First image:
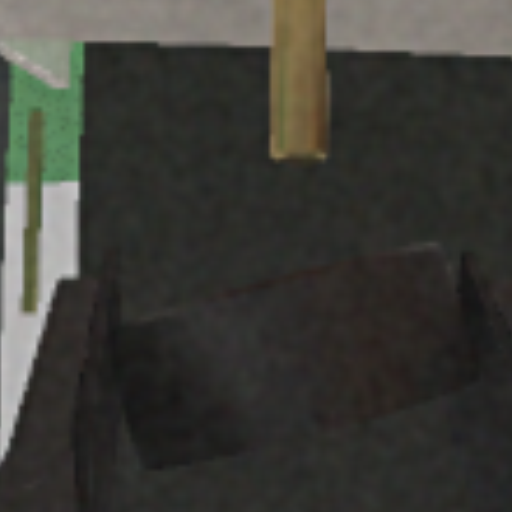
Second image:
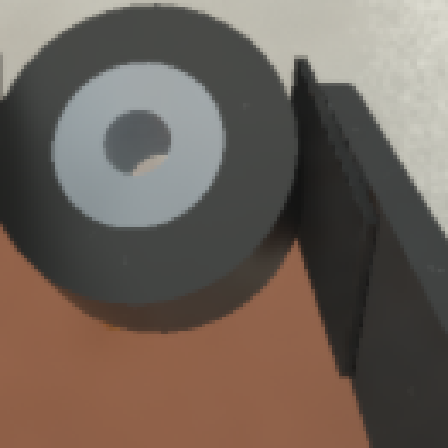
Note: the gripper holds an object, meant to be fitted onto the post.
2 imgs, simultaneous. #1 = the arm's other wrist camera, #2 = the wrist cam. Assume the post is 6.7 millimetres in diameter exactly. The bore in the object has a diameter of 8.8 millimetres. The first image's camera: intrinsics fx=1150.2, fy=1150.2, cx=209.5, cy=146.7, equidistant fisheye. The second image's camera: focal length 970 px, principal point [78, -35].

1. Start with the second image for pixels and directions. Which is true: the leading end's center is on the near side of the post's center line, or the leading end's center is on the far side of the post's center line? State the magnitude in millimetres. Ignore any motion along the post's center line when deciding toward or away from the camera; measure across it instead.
near side, 1.0 mm

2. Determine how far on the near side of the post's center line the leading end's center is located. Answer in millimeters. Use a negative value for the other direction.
1.0

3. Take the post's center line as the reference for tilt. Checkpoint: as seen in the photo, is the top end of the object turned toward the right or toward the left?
left

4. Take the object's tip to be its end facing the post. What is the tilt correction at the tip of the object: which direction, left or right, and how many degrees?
Left, 14.9°

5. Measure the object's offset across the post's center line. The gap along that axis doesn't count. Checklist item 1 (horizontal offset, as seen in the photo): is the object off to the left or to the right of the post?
Right

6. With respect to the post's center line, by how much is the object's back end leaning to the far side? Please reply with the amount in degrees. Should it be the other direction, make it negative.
-3.6

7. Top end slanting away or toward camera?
toward
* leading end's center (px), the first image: [273, 290]
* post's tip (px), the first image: [299, 160]
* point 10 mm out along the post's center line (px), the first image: [299, 244]
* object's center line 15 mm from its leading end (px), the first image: [307, 416]
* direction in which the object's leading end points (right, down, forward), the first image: [-0.25, -0.95, 0.19]
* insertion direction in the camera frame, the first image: [0.01, -0.98, 0.20]
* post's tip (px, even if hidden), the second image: [131, 210]
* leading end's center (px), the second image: [159, 185]
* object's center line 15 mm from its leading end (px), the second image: [138, 144]
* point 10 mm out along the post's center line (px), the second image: [135, 187]
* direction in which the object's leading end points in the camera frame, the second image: [0.25, 0.53, 0.81]
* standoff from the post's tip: 15.4 mm
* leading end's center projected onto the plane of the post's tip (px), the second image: [151, 221]
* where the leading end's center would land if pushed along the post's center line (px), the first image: [274, 157]

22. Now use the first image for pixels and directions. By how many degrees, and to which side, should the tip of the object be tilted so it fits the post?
15.3° to the right

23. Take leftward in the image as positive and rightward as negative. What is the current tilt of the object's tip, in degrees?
15.3°

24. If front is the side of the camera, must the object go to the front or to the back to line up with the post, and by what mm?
To the back, 1.9 mm.

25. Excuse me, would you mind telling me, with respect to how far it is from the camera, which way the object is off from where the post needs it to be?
Too near the camera
